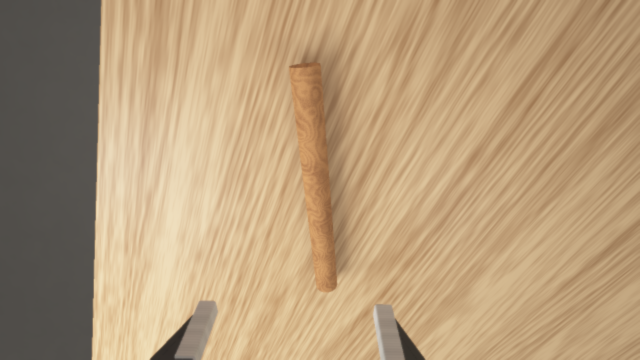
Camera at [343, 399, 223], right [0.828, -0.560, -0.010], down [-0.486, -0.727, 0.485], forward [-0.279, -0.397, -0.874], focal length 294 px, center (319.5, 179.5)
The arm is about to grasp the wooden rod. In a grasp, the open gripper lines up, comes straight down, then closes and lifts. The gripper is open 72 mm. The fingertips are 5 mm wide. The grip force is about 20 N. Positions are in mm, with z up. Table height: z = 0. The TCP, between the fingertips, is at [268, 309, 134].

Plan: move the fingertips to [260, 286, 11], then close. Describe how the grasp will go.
It's held firmly, and lifts cleanly.

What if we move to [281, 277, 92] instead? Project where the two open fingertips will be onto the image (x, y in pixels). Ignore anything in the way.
[289, 268] and [407, 270]

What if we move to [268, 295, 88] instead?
[256, 254] and [373, 257]

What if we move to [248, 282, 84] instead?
[247, 274] and [356, 276]

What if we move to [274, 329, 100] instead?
[218, 224] and [355, 227]
